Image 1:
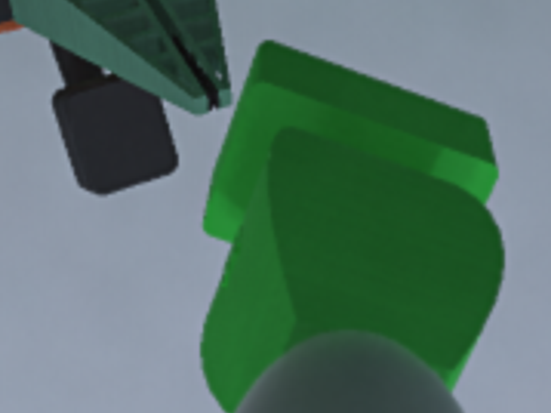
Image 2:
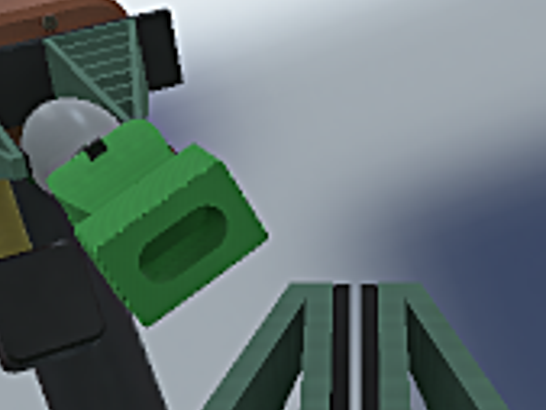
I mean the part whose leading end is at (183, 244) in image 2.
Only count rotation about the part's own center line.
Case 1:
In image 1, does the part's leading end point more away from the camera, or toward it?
Away
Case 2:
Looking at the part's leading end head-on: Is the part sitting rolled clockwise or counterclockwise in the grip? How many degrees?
Counterclockwise, 20.9°
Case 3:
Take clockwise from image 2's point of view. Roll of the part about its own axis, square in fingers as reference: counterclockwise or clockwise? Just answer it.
Counterclockwise
